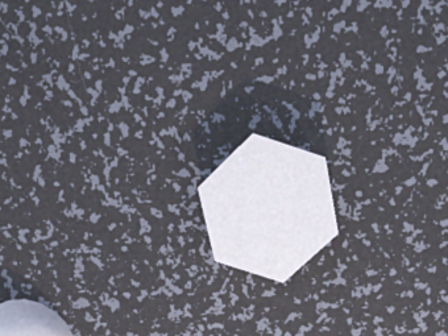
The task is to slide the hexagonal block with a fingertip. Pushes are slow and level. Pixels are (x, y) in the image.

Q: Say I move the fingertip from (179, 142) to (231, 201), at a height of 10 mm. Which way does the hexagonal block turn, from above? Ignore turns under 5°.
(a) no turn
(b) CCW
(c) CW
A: b
